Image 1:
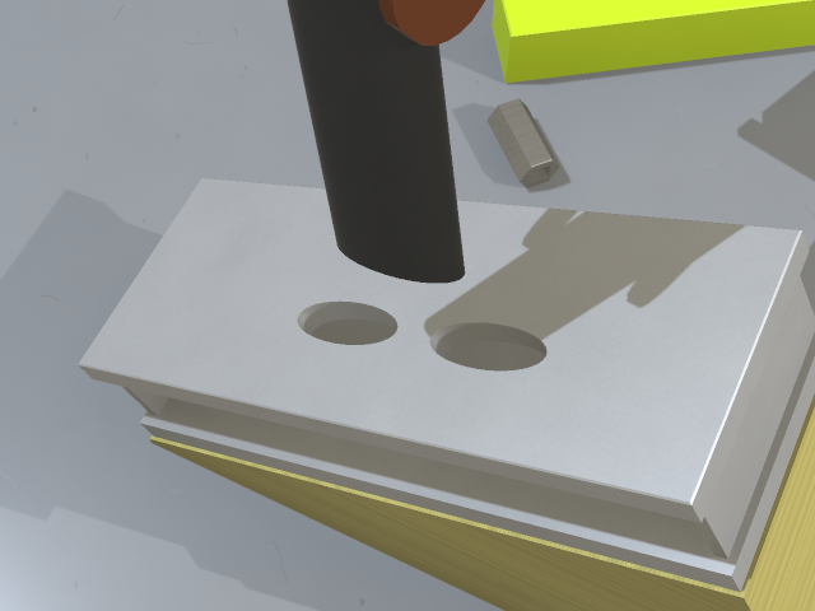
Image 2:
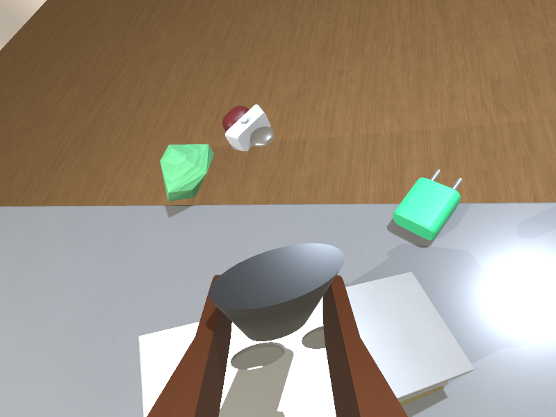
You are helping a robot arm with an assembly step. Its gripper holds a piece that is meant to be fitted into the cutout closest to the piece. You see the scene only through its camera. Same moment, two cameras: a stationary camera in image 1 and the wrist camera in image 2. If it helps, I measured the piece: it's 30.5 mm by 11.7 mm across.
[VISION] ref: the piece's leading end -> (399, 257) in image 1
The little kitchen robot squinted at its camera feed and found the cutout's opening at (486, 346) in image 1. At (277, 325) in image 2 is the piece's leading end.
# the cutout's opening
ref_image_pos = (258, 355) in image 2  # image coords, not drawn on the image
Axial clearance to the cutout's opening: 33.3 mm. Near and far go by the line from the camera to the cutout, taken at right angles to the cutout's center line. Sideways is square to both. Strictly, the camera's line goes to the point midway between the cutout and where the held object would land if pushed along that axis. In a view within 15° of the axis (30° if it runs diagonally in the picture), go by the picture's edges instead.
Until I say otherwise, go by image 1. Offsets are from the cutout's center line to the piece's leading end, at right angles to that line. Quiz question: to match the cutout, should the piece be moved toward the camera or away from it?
Toward it

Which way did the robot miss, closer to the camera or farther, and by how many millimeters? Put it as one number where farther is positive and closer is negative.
+4 mm

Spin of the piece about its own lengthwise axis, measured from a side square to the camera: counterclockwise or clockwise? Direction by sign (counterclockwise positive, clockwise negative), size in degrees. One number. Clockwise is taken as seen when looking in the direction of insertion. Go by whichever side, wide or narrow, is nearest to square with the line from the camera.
-36.0

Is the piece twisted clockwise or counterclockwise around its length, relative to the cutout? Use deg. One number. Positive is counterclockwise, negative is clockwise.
0.6

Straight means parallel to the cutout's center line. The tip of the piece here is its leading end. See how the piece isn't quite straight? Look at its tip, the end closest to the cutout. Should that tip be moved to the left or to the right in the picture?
Right

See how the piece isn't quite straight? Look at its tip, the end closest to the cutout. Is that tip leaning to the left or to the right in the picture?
Left

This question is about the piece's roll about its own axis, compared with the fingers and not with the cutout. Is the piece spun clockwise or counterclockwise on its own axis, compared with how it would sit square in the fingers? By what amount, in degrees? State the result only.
17.7 degrees counterclockwise

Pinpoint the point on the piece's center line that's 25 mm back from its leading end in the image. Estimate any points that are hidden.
(384, 163)

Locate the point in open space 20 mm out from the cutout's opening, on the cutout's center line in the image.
(450, 292)

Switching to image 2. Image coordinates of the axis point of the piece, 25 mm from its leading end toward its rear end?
(277, 318)

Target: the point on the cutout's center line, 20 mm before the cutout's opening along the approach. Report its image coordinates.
(263, 341)

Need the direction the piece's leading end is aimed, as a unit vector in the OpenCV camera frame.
[0.01, 0.43, 0.90]

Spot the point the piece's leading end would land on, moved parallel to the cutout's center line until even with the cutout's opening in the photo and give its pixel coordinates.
(267, 349)

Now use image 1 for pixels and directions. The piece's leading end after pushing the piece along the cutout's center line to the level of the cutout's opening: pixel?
(462, 348)

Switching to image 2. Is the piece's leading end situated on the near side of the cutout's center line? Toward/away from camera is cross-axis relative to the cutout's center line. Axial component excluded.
no

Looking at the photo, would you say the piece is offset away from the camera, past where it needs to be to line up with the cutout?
Yes
